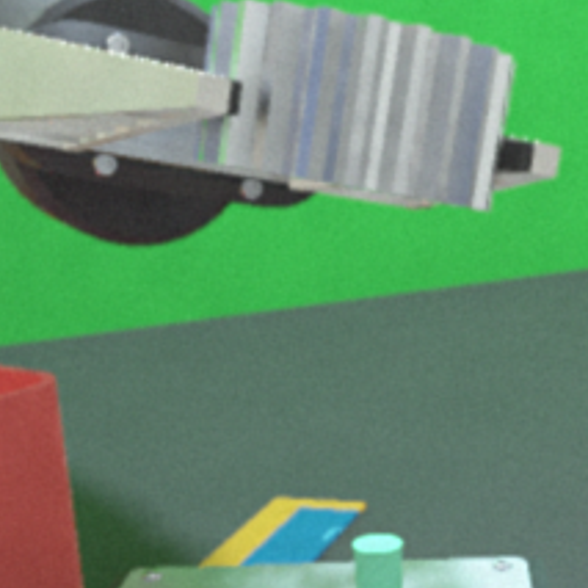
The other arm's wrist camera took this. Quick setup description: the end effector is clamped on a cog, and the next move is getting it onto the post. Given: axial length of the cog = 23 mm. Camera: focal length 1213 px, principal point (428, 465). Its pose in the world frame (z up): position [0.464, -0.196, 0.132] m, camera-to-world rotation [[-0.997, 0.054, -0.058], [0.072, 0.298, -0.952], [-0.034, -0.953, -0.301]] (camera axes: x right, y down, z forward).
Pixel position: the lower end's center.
(343, 185)
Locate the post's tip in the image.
(377, 543)
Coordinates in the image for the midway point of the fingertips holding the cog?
(391, 128)
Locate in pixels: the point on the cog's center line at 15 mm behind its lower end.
(357, 87)
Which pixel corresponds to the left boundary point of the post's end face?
(353, 545)
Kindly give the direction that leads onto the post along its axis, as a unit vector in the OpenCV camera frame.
[0.03, 0.95, 0.30]
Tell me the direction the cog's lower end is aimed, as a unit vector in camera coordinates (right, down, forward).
[-0.17, 0.96, 0.20]
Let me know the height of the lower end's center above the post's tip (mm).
60.4
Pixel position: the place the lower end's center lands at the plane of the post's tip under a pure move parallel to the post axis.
(362, 544)
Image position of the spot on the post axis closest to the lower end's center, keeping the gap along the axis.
(359, 185)
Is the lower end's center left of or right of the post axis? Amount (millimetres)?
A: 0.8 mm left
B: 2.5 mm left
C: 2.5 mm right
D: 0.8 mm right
B
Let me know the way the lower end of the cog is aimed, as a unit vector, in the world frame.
[0.20, 0.08, -0.98]
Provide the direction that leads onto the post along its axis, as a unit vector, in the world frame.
[0.00, 0.00, -1.00]
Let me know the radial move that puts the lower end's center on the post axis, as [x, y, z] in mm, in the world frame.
[-2.5, 0.1, 0.0]
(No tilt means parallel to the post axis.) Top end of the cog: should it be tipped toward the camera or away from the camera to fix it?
toward
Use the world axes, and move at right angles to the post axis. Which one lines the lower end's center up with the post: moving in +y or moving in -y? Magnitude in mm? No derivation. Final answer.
0.1 mm +y
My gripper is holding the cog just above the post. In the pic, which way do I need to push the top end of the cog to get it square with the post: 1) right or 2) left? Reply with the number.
2
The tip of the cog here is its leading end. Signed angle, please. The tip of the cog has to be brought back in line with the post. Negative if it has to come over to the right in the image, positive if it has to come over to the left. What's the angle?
-12°
